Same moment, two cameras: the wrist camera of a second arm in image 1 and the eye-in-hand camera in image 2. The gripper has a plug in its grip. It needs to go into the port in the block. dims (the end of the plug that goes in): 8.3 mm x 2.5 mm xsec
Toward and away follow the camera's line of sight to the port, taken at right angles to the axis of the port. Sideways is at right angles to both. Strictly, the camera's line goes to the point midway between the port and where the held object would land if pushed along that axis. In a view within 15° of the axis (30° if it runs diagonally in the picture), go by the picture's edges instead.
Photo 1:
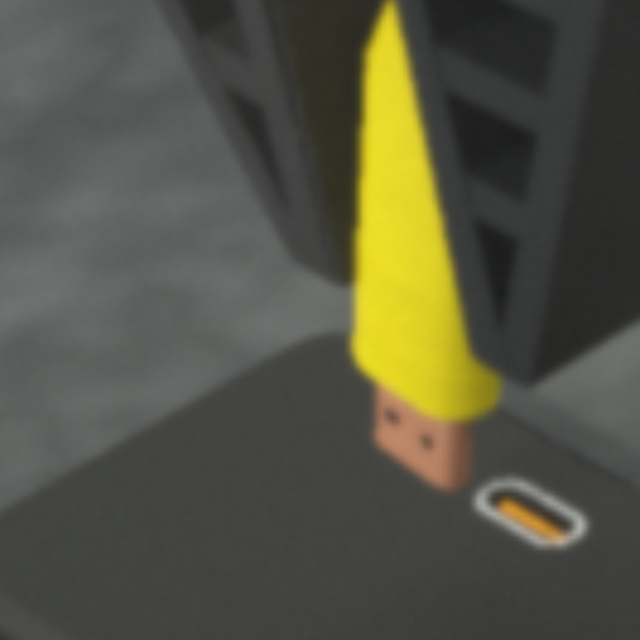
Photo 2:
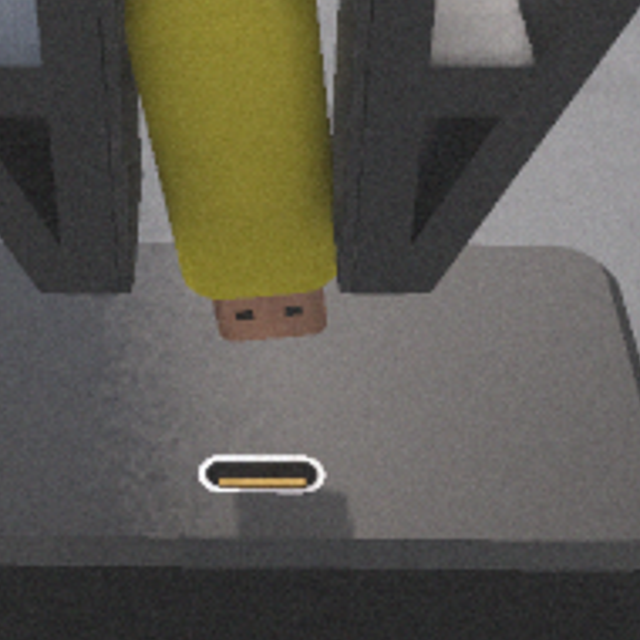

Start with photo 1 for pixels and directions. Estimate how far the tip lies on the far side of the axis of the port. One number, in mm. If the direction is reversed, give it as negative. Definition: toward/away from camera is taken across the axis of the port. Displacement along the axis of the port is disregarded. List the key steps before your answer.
Photo 1: tip at [422, 461], port at [530, 513]
Photo 2: tip at [273, 327], port at [261, 474]
Let g be the gap along the axis, d the offset away from photo 1's camera, and s the offset to the right in photo 1
s ≈ -6.4 mm
In photo 1 it looks 5.1 mm out along the axis: 0.8 g + 0.6 d + 0.01 s = 5.1
In photo 2 it looks 11.1 mm out along the axis: 0.68 g - 0.38 d - 0.63 s = 11.1
Solving: g = 8.7 mm, d = -3.0 mm
=> -3.0
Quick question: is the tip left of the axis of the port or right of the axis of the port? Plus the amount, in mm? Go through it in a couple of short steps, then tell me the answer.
Tip at [422, 461], port at [530, 513]
Gap along the axis ≈ 8.7 mm
Pushed straight in, it lands at [443, 558]
Its miss has a component of 94.4 px left
Scale that way ≈ 14.72 px/mm
Offset = 94.4 / 14.72 = 6.4 mm
=> left, 6.4 mm
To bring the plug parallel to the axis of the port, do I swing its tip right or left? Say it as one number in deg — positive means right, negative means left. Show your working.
Tip at [422, 461]
20 mm back along its center line: [435, 222]
If it were straight, that would be at [369, 227]
The difference has a component of 65.5 px right
At about 15.56 px/mm, that's 65.5 / 15.56 = 4.2 mm
Its back end leans asin(4.2 / 20) = 12° that way, so its tip points left
=> +12
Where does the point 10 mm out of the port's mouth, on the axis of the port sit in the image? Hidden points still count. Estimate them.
[507, 402]
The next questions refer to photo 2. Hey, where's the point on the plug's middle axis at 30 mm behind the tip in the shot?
[220, 18]
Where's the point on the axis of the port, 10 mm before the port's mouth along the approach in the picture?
[263, 379]
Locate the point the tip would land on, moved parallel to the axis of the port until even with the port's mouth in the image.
[271, 409]
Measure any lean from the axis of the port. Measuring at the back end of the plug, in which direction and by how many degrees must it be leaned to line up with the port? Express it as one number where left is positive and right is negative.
-7°
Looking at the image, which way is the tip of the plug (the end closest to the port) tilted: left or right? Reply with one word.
right
